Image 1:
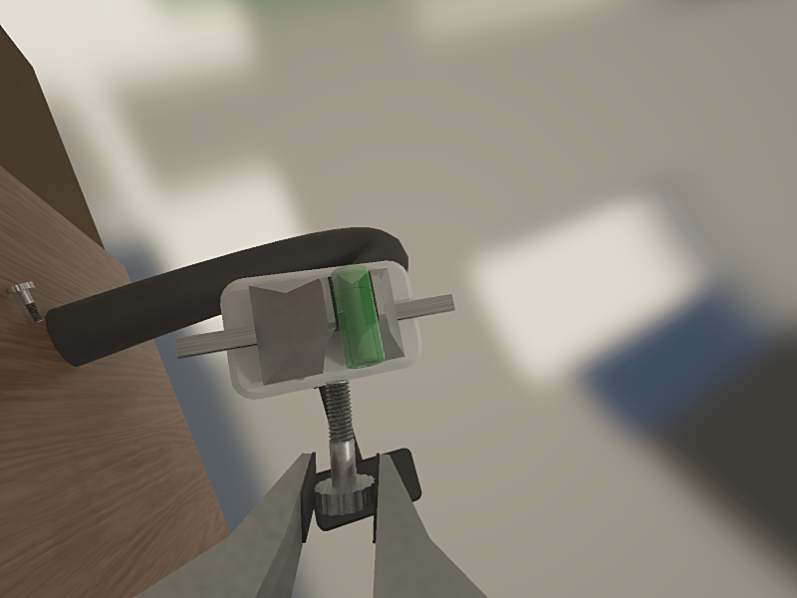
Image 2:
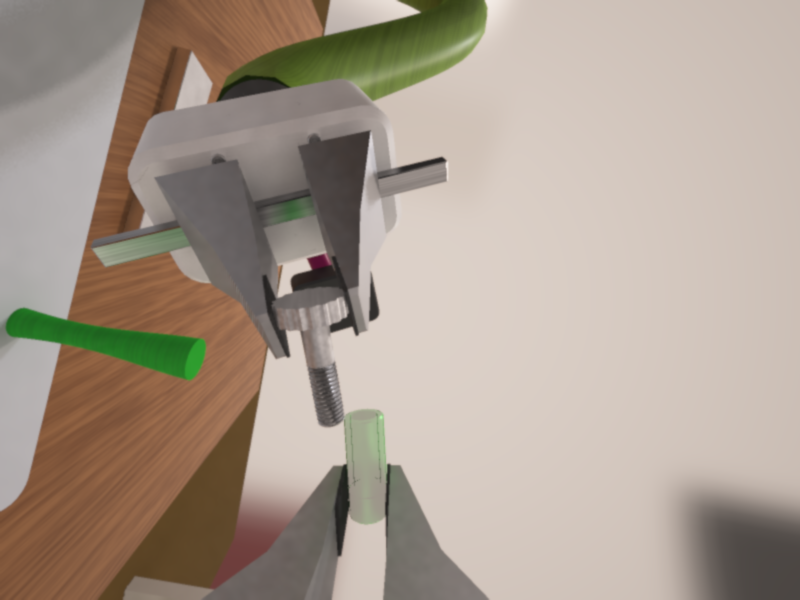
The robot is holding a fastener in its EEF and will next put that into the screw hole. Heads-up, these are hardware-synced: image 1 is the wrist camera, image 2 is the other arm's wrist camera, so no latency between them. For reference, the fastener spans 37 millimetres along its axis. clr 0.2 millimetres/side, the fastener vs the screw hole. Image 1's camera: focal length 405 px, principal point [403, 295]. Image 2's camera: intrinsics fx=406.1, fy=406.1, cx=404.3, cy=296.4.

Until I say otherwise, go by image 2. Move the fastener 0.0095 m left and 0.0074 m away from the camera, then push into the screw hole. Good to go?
Not yet. That move goes the wrong way. Swing the fastener's back end 5° right and 12° away from the camera, pivoting on its tip. Move the fastener 0.0095 m right and 0.0074 m away from the camera. Then slide it straight in.
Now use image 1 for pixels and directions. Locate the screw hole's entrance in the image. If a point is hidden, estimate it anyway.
[365, 363]
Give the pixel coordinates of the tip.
[337, 380]
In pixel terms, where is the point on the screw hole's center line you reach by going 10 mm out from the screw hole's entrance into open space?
[371, 396]
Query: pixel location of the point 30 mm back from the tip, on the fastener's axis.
[344, 478]
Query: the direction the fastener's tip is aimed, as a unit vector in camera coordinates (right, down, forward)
[-0.09, -0.99, 0.14]
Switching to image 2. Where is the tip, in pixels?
[331, 419]
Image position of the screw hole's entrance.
[363, 415]
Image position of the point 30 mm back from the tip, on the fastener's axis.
[313, 322]
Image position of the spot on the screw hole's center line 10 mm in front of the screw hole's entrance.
[361, 383]
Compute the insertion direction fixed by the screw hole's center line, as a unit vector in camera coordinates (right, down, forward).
[0.05, 1.00, 0.07]
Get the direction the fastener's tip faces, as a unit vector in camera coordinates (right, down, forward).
[0.11, 0.95, 0.29]
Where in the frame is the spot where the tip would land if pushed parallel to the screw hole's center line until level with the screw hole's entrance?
[332, 427]
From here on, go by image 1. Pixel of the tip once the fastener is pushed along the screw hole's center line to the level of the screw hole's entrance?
[336, 373]
